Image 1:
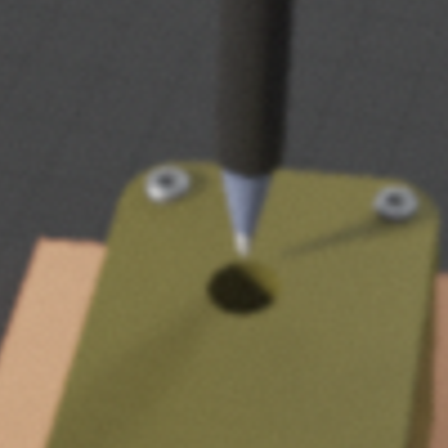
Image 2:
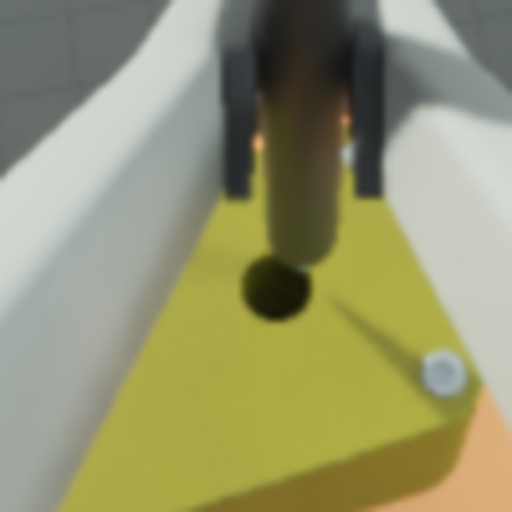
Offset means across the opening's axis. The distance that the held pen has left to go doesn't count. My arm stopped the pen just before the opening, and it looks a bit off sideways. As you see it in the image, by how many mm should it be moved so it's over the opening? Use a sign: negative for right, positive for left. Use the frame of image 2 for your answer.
+3.0 mm
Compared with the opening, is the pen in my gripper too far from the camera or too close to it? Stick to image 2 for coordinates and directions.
It's too far from the camera.
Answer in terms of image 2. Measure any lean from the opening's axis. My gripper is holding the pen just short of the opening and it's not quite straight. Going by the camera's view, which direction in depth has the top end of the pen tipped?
Toward the camera
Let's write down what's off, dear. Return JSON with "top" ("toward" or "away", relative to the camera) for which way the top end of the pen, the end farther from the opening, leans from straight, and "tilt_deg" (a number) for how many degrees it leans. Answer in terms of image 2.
{"top": "toward", "tilt_deg": 4}
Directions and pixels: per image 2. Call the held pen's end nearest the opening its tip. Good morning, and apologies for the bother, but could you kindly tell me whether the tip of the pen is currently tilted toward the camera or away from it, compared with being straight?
Away
